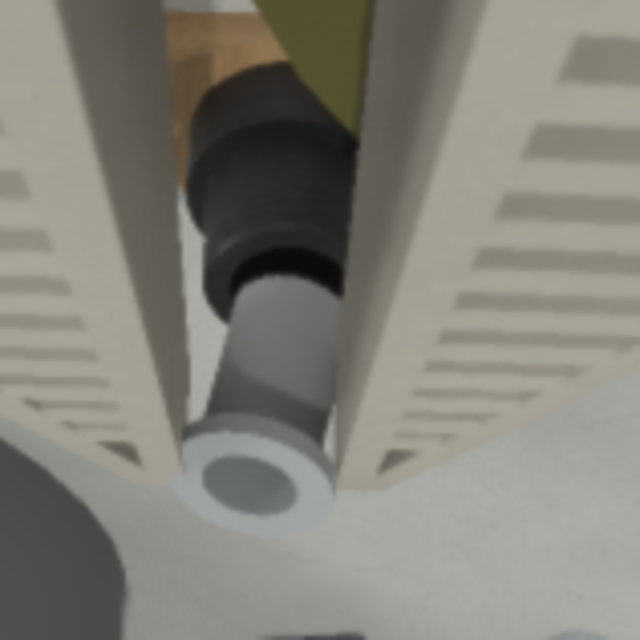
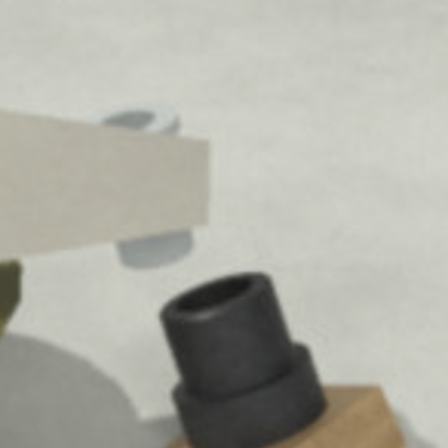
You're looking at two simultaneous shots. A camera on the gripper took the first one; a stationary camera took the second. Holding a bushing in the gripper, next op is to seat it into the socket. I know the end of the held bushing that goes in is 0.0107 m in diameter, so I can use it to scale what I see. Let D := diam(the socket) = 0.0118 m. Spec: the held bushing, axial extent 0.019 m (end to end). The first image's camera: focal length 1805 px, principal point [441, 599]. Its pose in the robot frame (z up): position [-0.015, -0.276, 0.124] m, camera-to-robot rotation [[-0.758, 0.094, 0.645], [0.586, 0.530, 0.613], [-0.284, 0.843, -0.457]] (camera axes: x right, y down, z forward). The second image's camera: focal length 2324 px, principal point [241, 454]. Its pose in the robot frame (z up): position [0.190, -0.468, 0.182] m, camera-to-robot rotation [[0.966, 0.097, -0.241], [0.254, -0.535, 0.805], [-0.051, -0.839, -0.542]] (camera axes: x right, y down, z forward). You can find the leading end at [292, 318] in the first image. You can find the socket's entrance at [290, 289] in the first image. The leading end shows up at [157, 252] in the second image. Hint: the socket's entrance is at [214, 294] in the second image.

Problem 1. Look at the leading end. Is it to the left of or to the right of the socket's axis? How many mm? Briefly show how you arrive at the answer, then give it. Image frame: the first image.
Leading end at [292, 318], socket at [290, 289]
Gap along the axis ≈ 9.1 mm
Pushed straight in, it lands at [293, 245]
Its miss has a component of 2.6 px to the right
Scale that way ≈ 10.56 px/mm
Offset = 2.6 / 10.56 = 0.2 mm
Answer: right, 0.2 mm
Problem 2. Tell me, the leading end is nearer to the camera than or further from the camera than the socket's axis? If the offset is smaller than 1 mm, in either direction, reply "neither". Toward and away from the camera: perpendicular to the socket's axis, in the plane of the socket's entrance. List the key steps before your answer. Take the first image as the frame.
The first image: leading end at [292, 318], socket at [290, 289]
The second image: leading end at [157, 252], socket at [214, 294]
Let g be the gap along the axis, d the offset away from the first image's camera, and s the offset to the right in the first image
s ≈ 0.3 mm
In the first image it looks 2.5 mm out along the axis: 0.73 g + 0.68 d = 2.5
In the second image it looks -5.6 mm across the axis (right is positive): 0.9 d - 0.43 s = -5.6
Solving: g = 9.1 mm, d = -6.1 mm
Answer: nearer
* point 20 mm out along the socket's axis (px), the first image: [289, 454]
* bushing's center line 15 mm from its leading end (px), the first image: [259, 446]
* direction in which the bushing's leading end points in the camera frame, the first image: [0.14, -0.83, 0.55]
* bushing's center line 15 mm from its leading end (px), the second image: [132, 152]
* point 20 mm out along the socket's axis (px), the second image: [169, 161]
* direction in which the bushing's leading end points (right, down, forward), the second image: [0.20, 0.85, 0.48]
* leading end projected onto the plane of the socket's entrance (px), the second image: [178, 312]
